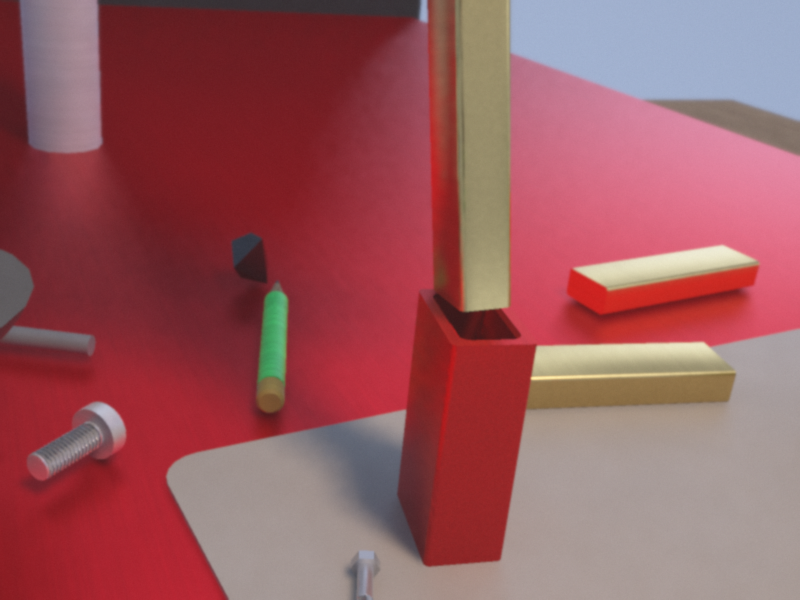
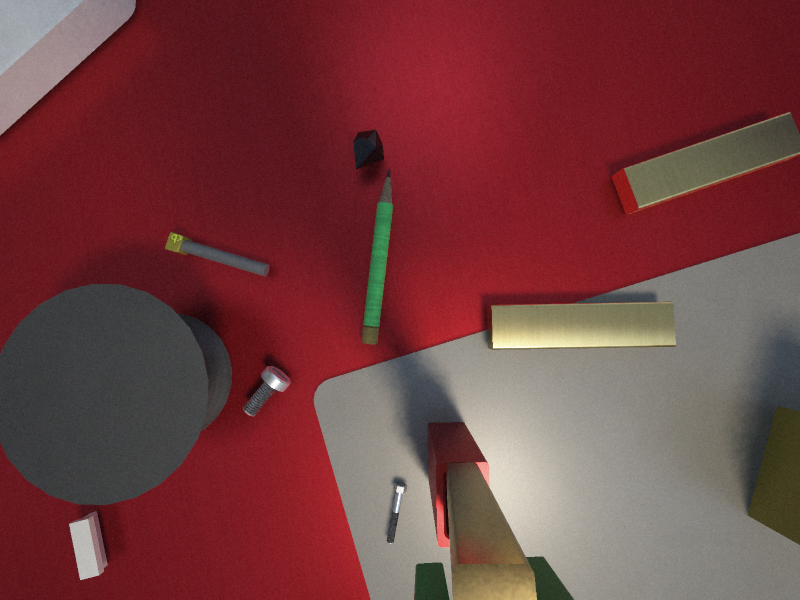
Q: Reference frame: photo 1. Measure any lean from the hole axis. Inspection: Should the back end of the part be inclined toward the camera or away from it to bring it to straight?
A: The back end should be inclined 8.2° toward the camera.
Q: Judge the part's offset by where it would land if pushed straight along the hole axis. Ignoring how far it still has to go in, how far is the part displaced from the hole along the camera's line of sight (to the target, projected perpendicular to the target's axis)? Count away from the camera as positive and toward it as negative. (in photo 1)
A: +4.0 mm
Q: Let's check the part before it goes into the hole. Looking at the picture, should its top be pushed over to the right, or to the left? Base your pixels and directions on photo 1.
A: Right
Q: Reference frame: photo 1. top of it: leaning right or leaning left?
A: left
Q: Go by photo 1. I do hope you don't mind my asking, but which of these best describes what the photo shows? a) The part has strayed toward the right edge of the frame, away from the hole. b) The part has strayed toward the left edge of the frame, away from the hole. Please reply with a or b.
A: b
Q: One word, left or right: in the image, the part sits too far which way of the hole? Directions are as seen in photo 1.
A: left
